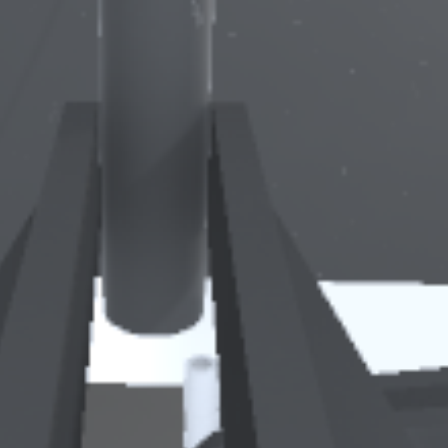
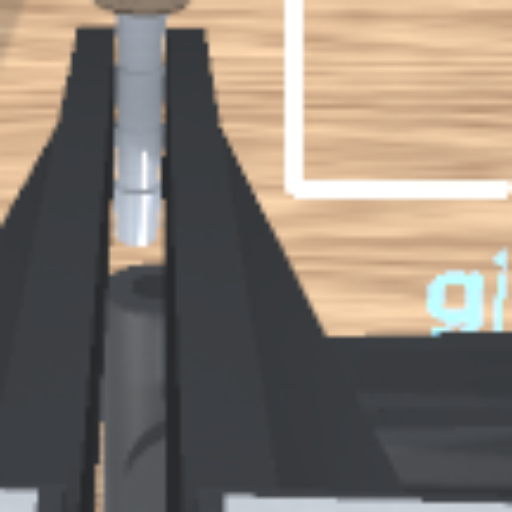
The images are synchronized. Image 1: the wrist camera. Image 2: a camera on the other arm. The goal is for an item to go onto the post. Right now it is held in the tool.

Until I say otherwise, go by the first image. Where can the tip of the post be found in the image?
(201, 363)

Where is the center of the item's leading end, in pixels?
(153, 311)

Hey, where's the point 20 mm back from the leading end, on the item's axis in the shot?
(154, 126)

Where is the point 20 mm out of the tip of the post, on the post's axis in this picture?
(198, 188)

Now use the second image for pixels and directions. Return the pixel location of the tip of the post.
(136, 237)

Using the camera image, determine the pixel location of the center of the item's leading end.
(154, 286)

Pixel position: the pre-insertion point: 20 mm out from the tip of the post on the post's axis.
(132, 434)

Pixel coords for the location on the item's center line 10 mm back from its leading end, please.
(154, 383)

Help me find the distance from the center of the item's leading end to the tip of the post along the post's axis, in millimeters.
7

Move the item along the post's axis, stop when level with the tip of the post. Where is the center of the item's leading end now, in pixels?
(156, 213)

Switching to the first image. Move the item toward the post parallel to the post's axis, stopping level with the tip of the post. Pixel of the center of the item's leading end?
(155, 373)

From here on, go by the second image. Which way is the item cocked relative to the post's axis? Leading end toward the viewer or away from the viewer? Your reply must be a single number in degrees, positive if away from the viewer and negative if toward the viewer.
+2

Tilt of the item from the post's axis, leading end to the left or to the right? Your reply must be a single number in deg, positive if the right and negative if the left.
-2

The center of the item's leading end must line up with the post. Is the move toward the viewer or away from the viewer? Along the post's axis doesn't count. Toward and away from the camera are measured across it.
toward

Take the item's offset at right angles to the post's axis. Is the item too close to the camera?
No.

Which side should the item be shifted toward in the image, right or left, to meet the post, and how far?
Left, 2 mm

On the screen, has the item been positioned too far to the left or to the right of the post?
It has been positioned too far to the right.
